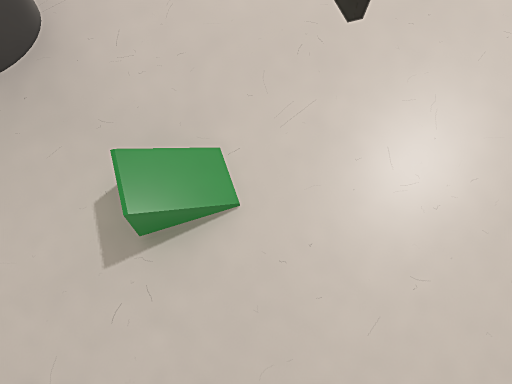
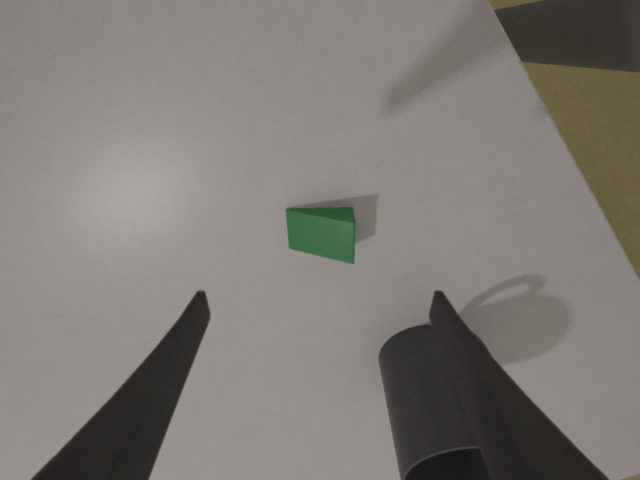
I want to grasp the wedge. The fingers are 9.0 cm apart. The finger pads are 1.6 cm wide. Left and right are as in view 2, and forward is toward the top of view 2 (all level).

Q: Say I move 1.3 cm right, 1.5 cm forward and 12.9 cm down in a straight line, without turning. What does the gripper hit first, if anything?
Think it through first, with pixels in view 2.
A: Path of the gripper's tip: [319, 302] to [338, 164]
Height above the table: 12.3 cm to -0.6 cm
After 12.4 cm, a finger hits the table at [400, 176].
Answer: The table
